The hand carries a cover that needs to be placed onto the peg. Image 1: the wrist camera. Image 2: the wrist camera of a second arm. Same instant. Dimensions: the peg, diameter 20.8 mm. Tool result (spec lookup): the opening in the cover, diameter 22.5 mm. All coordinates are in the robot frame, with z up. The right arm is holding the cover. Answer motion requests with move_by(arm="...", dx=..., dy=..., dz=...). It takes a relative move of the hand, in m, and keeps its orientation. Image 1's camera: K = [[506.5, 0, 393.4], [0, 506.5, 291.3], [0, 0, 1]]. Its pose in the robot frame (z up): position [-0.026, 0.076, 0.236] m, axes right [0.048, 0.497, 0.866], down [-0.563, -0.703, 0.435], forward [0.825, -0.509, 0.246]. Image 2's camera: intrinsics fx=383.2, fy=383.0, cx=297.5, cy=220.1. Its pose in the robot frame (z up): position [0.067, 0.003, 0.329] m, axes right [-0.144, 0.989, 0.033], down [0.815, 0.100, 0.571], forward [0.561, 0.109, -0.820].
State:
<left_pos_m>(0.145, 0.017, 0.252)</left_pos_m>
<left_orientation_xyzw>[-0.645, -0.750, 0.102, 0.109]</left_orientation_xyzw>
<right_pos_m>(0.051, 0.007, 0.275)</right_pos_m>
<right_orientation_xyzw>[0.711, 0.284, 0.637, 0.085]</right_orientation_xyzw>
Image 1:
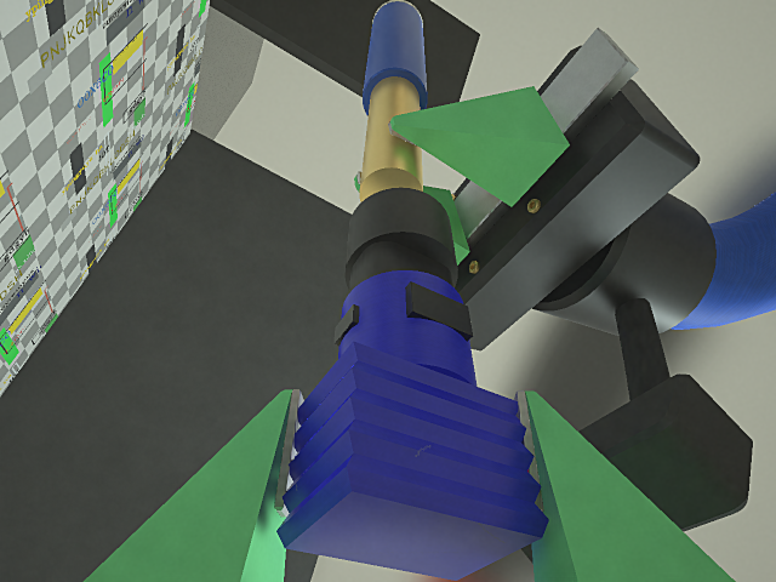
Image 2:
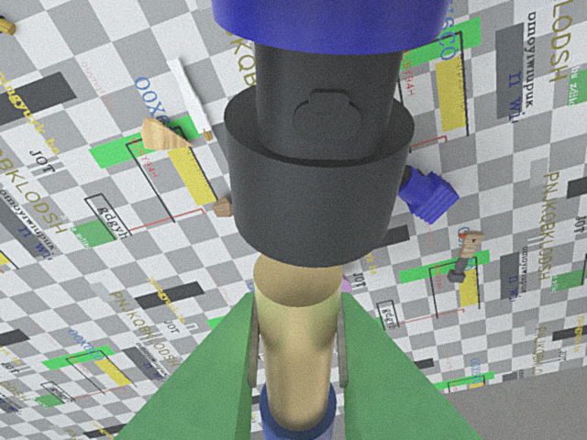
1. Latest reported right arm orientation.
[0.711, 0.284, 0.637, 0.085]
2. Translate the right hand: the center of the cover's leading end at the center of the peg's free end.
move_by(arm="right", dx=0.020, dy=0.000, dz=-0.004)
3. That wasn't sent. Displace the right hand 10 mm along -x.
move_by(arm="right", dx=-0.010, dy=0.000, dz=0.000)
